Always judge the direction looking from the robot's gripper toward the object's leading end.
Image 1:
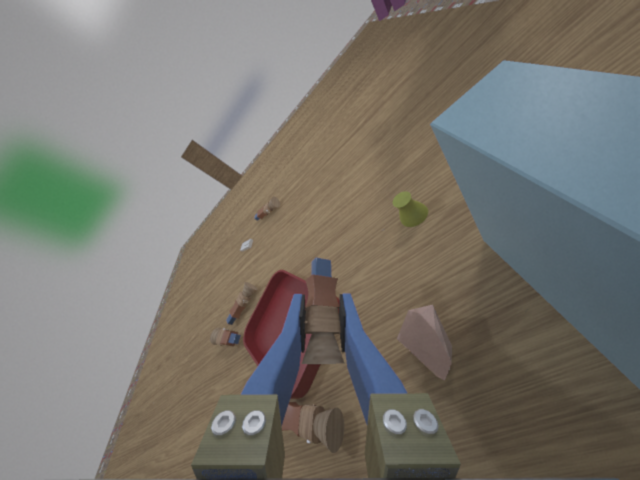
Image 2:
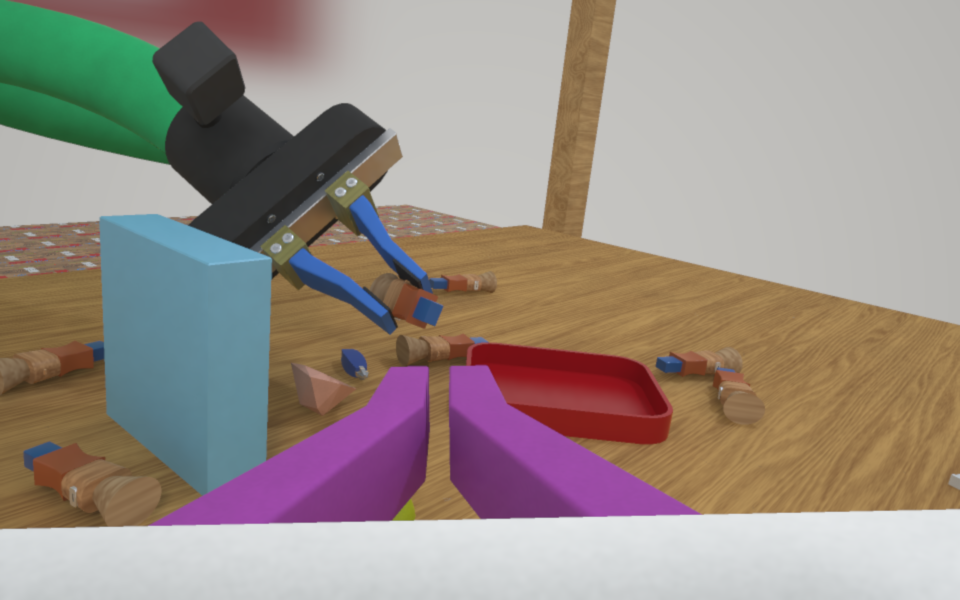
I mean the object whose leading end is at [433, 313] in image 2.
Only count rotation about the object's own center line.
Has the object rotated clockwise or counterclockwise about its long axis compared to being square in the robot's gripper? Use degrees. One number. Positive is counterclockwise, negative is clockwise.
-26
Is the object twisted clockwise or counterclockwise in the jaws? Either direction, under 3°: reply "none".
Clockwise
